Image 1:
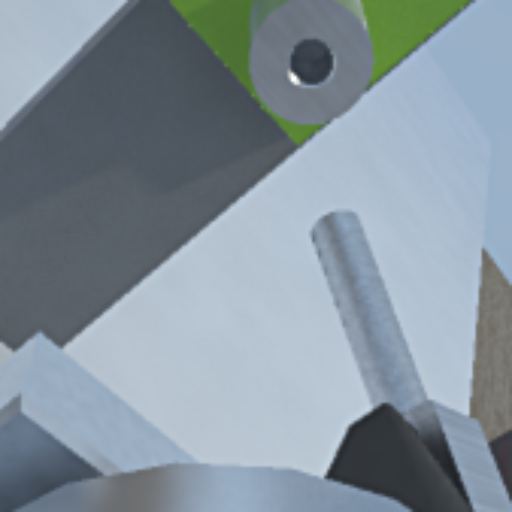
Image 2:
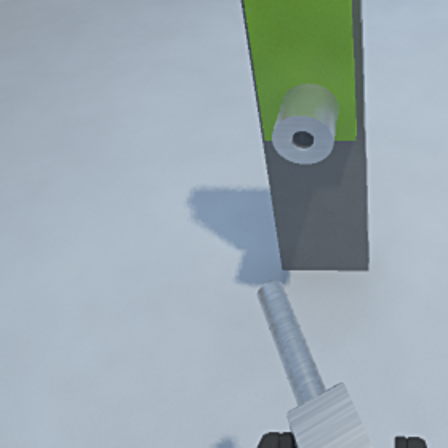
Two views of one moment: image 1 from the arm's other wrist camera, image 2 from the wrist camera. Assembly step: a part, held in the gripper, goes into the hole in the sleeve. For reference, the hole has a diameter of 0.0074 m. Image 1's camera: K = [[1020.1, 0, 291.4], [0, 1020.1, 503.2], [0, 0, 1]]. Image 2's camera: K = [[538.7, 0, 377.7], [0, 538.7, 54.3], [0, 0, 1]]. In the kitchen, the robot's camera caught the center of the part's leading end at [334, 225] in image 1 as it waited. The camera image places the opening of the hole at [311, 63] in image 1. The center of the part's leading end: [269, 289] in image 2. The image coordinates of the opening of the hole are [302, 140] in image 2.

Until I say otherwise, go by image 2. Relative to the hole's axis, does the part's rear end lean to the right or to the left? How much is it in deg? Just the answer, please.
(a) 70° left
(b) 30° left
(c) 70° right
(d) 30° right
d
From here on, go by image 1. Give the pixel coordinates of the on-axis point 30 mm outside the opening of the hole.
[320, 139]
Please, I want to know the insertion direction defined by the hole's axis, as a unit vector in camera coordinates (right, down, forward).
[-0.03, -0.68, 0.73]
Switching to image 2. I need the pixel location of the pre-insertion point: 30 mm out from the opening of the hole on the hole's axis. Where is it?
[287, 208]
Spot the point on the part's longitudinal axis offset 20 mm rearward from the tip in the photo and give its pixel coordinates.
[299, 365]
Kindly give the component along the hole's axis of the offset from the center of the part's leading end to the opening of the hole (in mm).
56.2
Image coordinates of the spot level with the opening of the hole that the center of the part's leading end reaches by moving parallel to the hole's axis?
[302, 139]
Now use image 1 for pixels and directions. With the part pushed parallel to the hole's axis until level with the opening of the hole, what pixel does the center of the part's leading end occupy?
[313, 62]
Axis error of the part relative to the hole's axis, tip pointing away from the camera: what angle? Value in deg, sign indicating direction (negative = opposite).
-28
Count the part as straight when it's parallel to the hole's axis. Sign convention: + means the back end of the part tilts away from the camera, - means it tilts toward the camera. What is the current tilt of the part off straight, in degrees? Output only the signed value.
+28
